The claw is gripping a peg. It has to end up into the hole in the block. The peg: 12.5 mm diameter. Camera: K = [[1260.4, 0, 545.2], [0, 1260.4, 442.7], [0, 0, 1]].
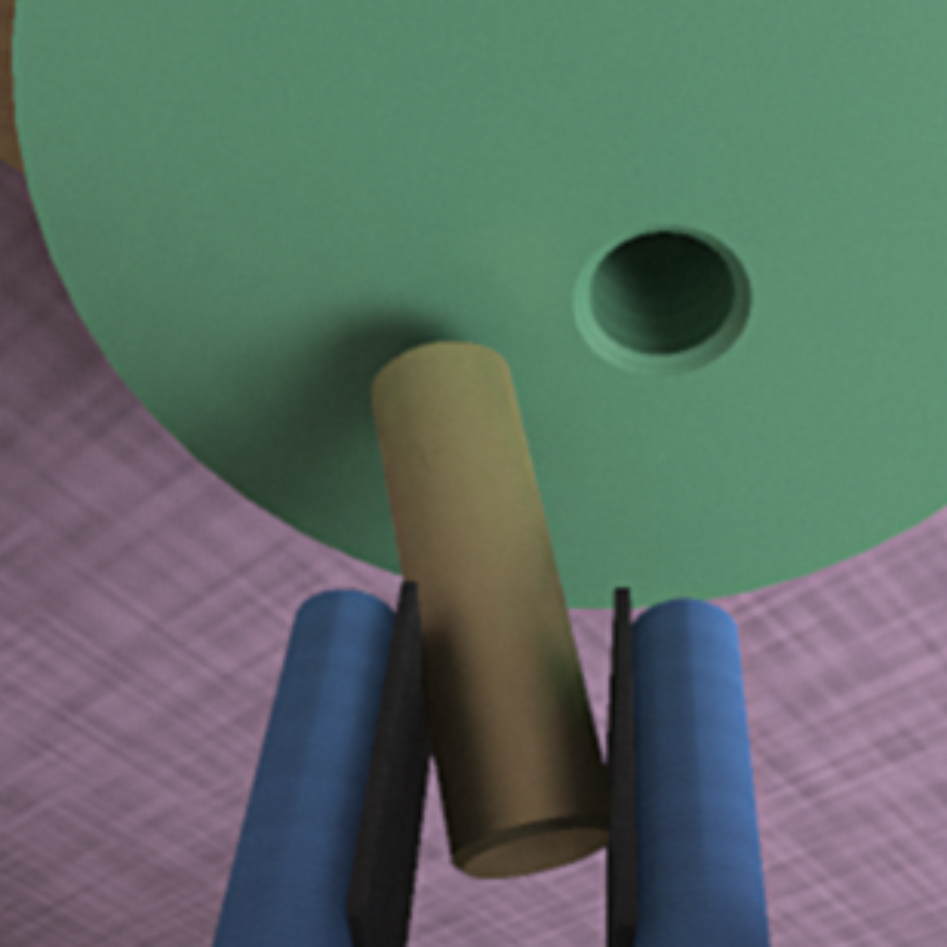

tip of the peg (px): (439, 378)
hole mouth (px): (662, 303)
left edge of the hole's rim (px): (589, 299)
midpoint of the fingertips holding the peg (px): (517, 672)
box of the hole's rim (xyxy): [588, 239, 735, 363]
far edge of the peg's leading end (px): (436, 413)
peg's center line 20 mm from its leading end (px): (480, 575)
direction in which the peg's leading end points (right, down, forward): [-0.21, -0.83, 0.52]
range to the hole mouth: 11.4 cm
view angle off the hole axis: 32 degrees
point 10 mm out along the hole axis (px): (666, 367)
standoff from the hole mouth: 4.8 mm
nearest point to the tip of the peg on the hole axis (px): (664, 333)
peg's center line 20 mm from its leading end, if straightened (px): (413, 529)
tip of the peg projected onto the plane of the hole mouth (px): (444, 348)
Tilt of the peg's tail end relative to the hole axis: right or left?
right
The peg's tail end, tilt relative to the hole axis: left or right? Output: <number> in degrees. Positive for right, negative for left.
+15
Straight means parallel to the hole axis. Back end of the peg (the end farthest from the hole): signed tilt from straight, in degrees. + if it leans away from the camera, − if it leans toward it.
19°
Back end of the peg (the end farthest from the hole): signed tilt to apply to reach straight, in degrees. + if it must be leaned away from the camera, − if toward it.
-19°
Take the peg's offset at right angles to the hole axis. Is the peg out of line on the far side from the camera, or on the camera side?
On the far side from the camera, 6.3 mm.
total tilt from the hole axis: 24 degrees
